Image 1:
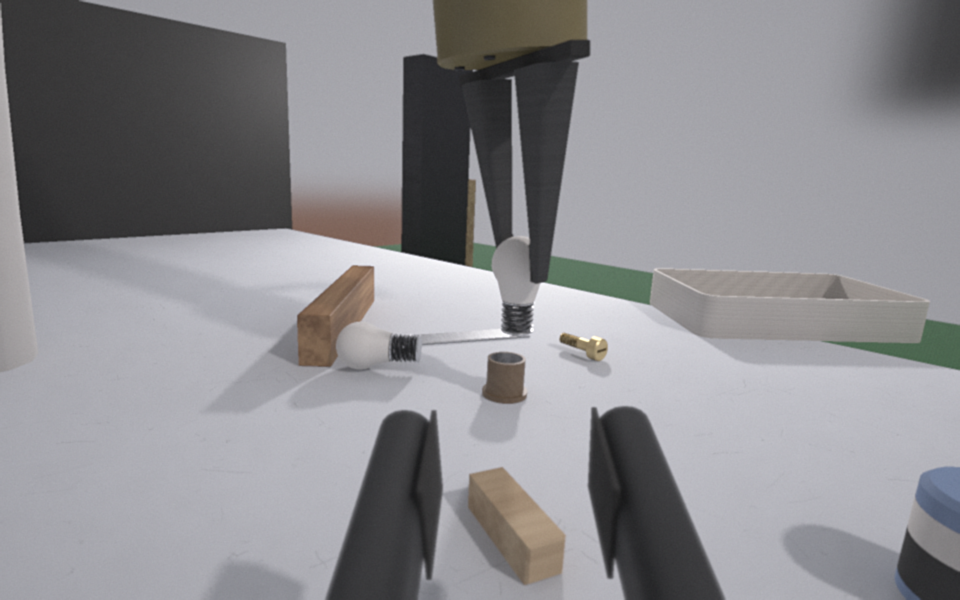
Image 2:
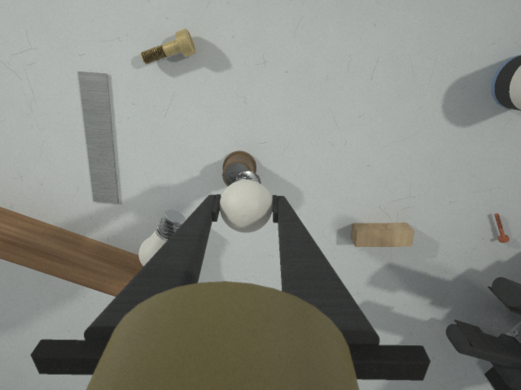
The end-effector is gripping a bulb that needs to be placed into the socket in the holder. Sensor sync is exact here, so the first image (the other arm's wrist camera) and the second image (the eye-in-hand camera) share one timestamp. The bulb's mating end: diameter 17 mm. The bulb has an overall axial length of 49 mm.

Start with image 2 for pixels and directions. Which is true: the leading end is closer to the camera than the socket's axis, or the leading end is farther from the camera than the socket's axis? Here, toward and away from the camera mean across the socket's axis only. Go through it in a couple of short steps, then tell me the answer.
Image 2: leading end at (248,183), socket at (237,175)
Image 1: leading end at (516,331), socket at (506,357)
Let g be the gap along the axis, d the offset away from image 2's camera, and s the offset to the right in image 2
s ≈ 7.6 mm
In image 2 it looks 2.8 mm out along the axis: 0.31 g + 0.95 d - 0.05 s = 2.8
In image 1 it looks 13.8 mm out along the axis: 0.94 g - 0.09 d - 0.32 s = 13.8
Solving: g = 17.1 mm, d = -2.2 mm
=> closer

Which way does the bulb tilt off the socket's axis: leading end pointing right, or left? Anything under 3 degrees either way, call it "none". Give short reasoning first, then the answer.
Leading end at (248,183)
30 mm back along its center line: (246,202)
If it were straight, that would be at (245,201)
The difference has a component of 1.4 px right
At about 1.85 px/mm, that's 1.4 / 1.85 = 0.8 mm
Its back end leans asin(0.8 / 30) = 2° that way, so its leading end points left
=> none

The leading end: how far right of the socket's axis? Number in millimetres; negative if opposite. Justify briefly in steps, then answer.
Leading end at (248,183), socket at (237,175)
Gap along the axis ≈ 17.0 mm
Pushed straight in, it lands at (249,174)
Its miss has a component of 11.3 px right
Scale that way ≈ 1.5 px/mm
Offset = 11.3 / 1.5 = 7.5 mm
=> 7.5

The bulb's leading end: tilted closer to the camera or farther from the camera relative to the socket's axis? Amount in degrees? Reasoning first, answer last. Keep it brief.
If it were straight, the bulb would be seen about 19° from end-on
It's seen about 20° from end-on
Its back end leans 20 - 19 = 1° farther from the camera, so its leading end points closer to the camera
=> closer, 1 degree
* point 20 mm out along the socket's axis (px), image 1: (508,321)
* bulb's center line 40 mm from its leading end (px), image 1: (520,254)
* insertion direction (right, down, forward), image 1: [-0.04, 0.97, 0.23]
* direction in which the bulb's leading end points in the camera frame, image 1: [-0.03, 0.96, 0.26]
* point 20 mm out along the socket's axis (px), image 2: (235,185)
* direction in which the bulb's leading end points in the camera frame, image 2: [-0.01, -0.38, 0.93]
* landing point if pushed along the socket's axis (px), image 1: (514,362)
